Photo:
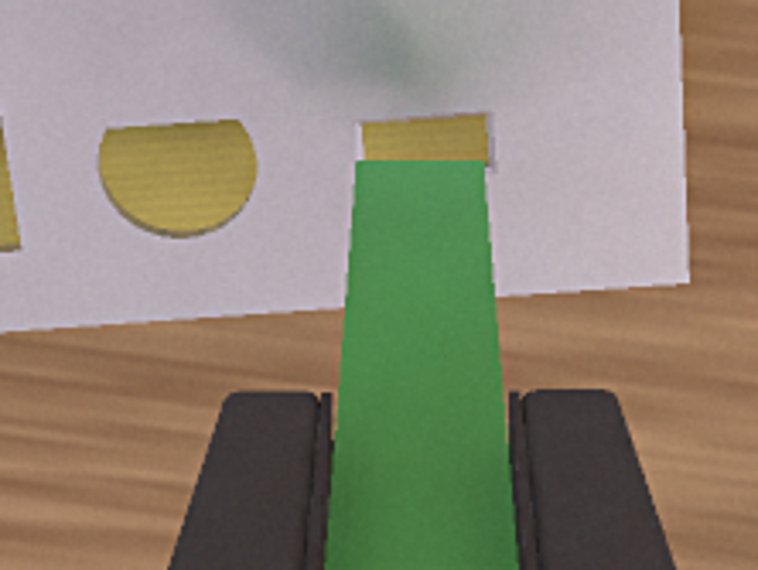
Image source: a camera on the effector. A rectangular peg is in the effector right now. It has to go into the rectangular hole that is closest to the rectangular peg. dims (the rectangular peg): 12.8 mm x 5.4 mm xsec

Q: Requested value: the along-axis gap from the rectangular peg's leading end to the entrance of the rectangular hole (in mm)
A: 11.8
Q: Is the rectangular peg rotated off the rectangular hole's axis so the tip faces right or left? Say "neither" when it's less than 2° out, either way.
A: neither
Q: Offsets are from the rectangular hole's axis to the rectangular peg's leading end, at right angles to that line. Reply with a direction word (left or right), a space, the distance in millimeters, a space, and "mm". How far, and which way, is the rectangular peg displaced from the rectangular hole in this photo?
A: left 0.6 mm
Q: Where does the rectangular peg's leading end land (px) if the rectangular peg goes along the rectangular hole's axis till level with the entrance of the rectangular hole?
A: x=419, y=139
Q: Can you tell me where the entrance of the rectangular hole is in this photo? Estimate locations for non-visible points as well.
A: x=425, y=147
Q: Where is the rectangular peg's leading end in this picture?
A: x=420, y=185
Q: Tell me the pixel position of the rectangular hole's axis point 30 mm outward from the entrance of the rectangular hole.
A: x=427, y=275
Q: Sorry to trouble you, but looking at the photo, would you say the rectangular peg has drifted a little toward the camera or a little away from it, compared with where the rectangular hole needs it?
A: toward
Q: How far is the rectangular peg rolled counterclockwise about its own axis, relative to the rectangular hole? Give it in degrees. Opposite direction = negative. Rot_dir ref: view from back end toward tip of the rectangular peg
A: -4
